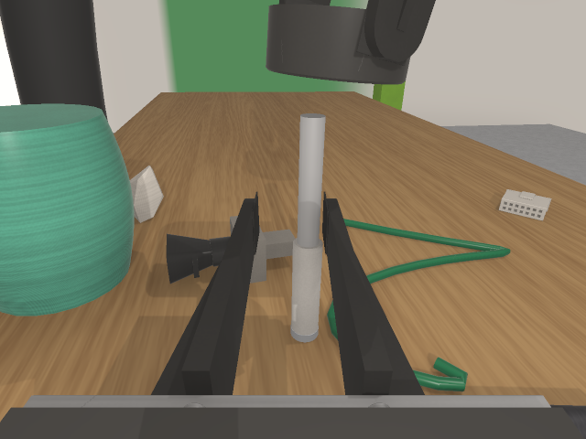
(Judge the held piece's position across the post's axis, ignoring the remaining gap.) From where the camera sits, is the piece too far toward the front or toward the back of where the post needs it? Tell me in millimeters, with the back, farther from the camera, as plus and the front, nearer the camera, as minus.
+9 mm
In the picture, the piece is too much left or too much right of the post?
Too much right
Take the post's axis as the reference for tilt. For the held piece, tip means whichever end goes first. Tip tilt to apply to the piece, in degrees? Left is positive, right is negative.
-4°
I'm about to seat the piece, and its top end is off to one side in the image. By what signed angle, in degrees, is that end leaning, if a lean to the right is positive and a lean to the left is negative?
4°
